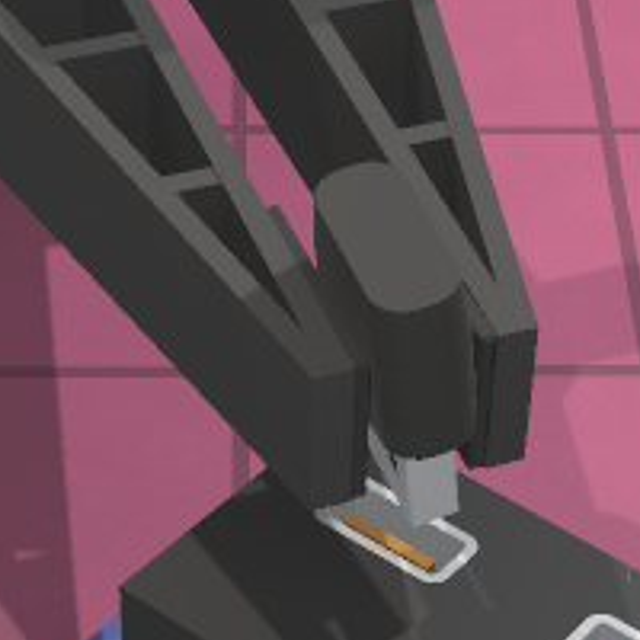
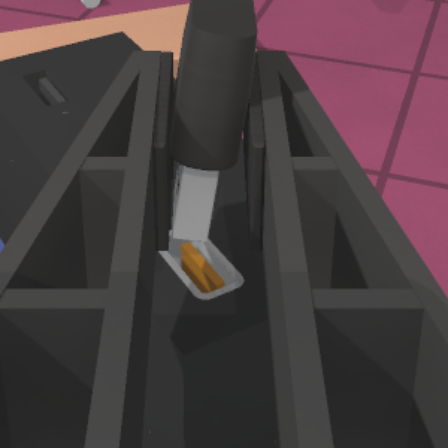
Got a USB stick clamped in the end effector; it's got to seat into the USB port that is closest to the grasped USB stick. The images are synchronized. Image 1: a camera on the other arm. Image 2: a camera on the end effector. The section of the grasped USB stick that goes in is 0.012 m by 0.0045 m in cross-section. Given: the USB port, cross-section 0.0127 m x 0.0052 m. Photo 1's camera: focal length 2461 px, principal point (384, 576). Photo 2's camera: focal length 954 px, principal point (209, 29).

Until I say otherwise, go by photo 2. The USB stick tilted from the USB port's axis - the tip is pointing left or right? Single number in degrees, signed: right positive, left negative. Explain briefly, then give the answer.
Tip at (189, 215)
20 mm back along its center line: (212, 78)
If it were straight, that would be at (188, 82)
The difference has a component of 23.8 px right
At about 8.14 px/mm, that's 23.8 / 8.14 = 2.9 mm
Its tail end leans asin(2.9 / 20) = 8° that way, so its tip points left
=> -8

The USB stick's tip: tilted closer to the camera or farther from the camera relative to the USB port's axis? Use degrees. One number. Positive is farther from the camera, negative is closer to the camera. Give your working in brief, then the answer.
If it were straight, the USB stick would be seen about 53° from end-on
It's seen about 57° from end-on
Its tail end leans 57 - 53 = 4° farther from the camera, so its tip points closer to the camera
=> -4

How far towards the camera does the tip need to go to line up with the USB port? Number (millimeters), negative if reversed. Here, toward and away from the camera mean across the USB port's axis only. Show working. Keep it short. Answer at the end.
Photo 2: tip at (189, 215), USB port at (196, 260)
Photo 1: tip at (410, 472), USB port at (395, 528)
Let g be the gap along the axis, d the offset away from photo 2's camera, and s the offset to the right in photo 2
s ≈ -0.9 mm
In photo 2 it looks 5.8 mm out along the axis: 0.77 g + 0.64 d = 5.8
In photo 1 it looks 5.0 mm out along the axis: 0.72 g - 0.63 d - 0.3 s = 5.0
Solving: g = 7.1 mm, d = 0.6 mm
=> +0.6

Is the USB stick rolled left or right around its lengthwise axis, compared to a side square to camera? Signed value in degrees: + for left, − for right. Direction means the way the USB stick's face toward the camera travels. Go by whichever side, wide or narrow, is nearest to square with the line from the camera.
-4

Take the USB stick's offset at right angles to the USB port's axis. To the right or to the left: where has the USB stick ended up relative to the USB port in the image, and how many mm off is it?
To the left, 0.9 mm

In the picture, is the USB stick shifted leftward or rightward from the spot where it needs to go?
It's shifted leftward.

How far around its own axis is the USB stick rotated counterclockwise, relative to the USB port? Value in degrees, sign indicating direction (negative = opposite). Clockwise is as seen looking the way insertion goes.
-30

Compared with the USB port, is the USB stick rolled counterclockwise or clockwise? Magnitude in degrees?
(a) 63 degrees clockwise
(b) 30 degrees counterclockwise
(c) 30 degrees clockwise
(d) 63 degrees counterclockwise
c

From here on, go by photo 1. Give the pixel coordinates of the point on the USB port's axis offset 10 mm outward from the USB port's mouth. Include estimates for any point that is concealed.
(400, 446)

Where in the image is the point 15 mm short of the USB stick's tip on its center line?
(398, 357)

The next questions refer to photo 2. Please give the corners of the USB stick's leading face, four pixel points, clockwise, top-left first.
(174, 189), (206, 193), (206, 243), (171, 239)

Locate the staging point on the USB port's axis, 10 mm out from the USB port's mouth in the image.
(196, 199)

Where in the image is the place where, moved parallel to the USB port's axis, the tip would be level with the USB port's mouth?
(190, 257)

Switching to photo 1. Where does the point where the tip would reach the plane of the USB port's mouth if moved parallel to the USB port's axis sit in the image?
(406, 530)

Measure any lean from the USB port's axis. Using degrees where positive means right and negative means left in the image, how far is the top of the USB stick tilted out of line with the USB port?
-6°

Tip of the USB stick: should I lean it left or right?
Left.
